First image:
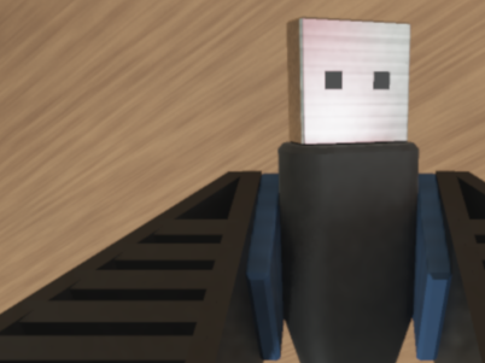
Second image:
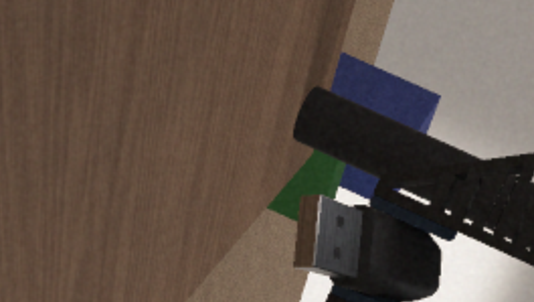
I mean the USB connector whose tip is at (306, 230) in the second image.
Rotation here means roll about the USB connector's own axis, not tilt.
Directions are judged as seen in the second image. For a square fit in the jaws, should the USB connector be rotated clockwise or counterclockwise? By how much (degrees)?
clockwise, 24°
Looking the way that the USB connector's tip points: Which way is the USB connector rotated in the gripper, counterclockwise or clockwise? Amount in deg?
clockwise, 24°
